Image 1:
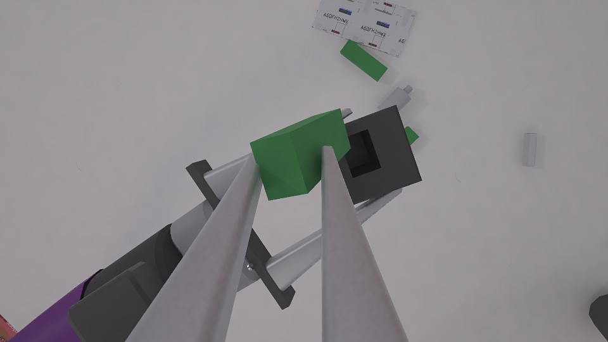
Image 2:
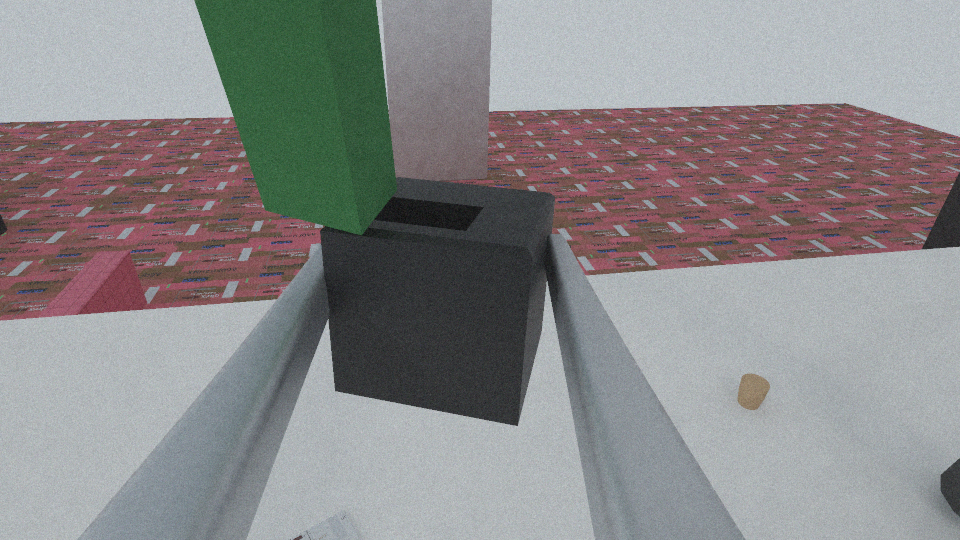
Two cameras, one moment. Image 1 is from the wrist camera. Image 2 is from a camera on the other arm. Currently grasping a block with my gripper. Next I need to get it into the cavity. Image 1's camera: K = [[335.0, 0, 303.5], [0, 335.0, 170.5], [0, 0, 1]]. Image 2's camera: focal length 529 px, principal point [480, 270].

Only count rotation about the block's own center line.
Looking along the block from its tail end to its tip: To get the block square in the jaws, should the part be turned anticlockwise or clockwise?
clockwise
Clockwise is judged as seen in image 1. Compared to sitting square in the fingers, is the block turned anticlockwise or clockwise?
anticlockwise
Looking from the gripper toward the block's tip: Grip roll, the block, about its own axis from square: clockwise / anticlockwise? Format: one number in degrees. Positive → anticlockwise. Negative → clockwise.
18
